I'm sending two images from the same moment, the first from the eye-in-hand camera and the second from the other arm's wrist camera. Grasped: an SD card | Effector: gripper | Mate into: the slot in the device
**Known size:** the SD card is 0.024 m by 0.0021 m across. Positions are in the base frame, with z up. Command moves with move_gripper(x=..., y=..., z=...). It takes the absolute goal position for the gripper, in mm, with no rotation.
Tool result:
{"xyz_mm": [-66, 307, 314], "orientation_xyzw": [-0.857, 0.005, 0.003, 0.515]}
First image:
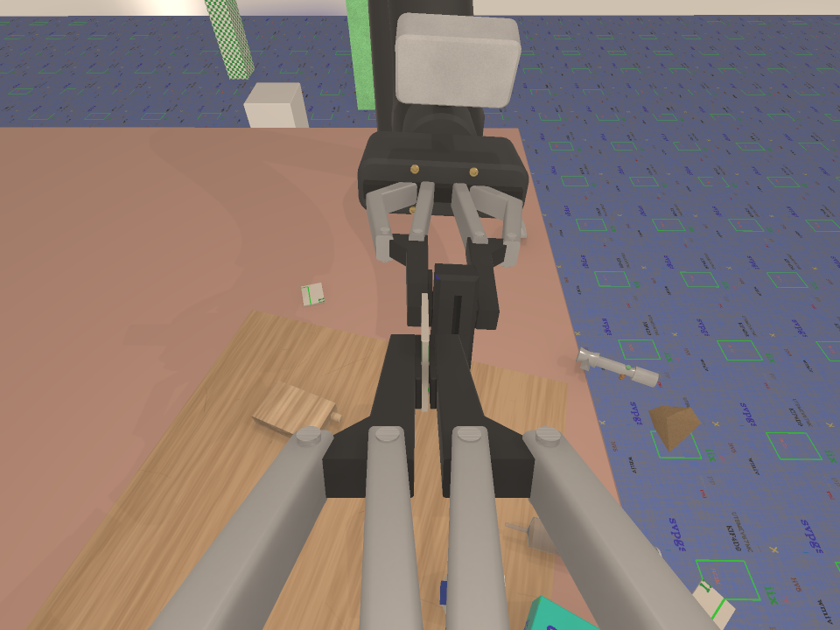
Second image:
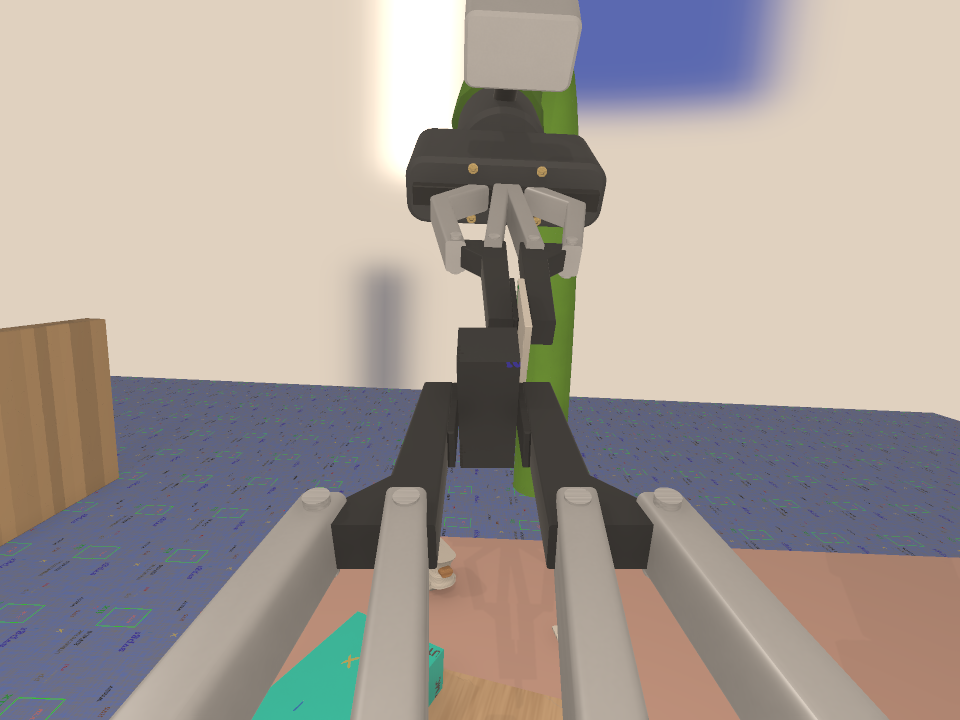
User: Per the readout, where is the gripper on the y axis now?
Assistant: 307 mm
